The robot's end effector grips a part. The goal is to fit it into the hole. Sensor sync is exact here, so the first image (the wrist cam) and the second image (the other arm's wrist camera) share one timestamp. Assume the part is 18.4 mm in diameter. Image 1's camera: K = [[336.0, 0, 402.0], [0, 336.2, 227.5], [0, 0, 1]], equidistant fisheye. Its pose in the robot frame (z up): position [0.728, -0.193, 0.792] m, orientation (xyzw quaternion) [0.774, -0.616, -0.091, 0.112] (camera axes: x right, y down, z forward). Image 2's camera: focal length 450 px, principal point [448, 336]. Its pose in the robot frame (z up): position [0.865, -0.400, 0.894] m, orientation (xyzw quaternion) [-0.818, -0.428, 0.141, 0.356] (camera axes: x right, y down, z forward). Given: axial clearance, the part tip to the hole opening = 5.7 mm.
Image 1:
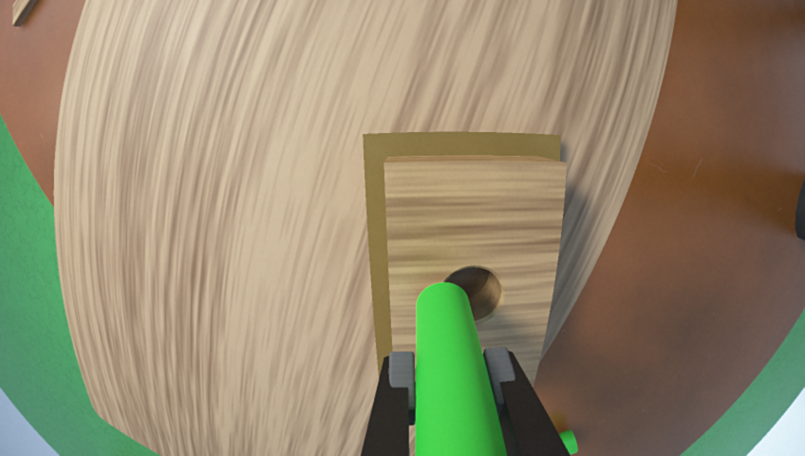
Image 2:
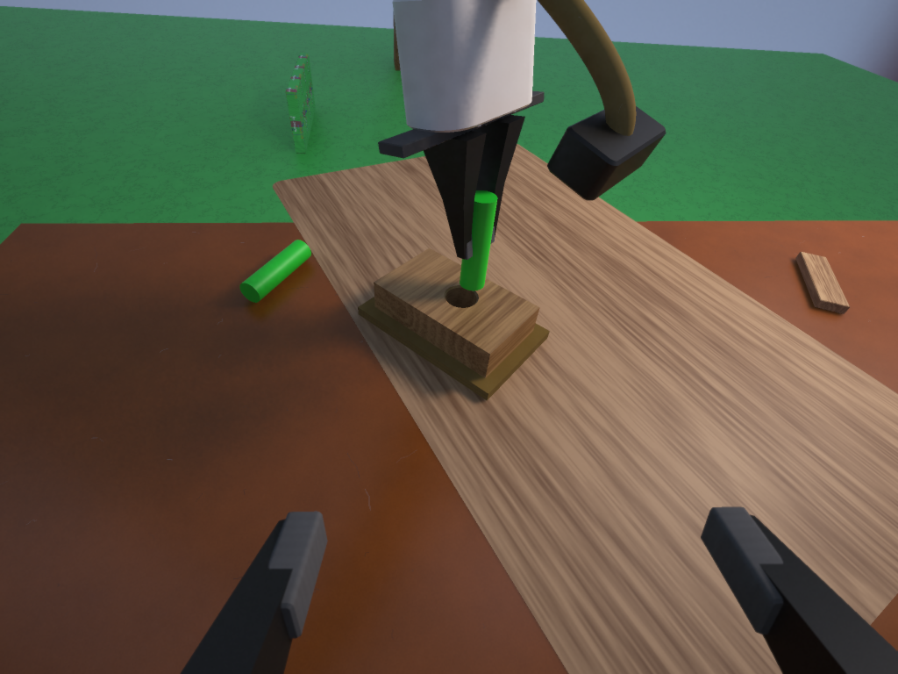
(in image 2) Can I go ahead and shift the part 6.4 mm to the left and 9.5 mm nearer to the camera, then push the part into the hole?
Not yet. Tilt the part's tail end 3° nearer to the camera, pivoting on its tip. Then make that move, and push it straight in.
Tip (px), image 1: [442, 305]
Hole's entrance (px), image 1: [472, 297]
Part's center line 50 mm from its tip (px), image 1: [456, 418]
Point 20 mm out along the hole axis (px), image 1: [483, 326]
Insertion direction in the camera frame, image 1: [0.00, -0.28, 0.96]
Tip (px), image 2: [471, 283]
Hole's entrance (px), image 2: [461, 296]
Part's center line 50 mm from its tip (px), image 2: [479, 221]
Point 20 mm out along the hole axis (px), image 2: [464, 274]
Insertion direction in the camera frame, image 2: [-0.07, 0.70, 0.71]
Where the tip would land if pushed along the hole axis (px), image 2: [471, 289]
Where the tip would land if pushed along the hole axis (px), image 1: [441, 297]
